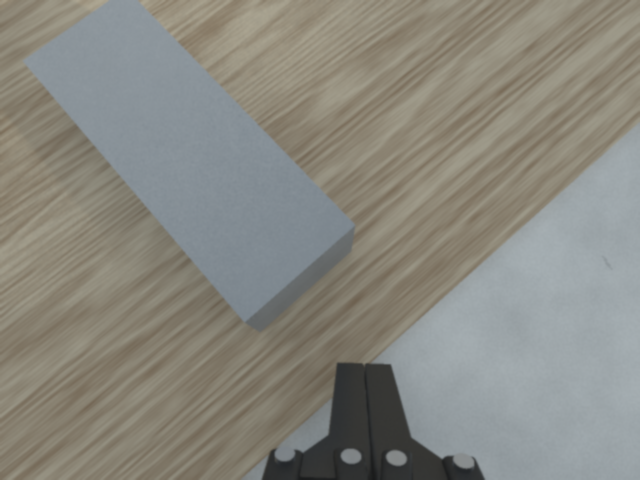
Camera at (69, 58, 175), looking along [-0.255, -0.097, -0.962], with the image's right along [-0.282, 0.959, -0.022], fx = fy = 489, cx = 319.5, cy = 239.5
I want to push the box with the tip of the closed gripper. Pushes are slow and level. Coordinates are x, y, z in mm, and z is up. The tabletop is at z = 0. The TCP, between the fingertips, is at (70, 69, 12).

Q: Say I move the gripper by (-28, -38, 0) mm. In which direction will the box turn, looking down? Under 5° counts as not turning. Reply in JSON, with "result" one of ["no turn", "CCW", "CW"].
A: {"result": "no turn"}

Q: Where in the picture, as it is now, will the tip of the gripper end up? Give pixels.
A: (276, 276)

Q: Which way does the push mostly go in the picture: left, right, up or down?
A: up

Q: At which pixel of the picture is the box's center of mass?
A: (192, 159)
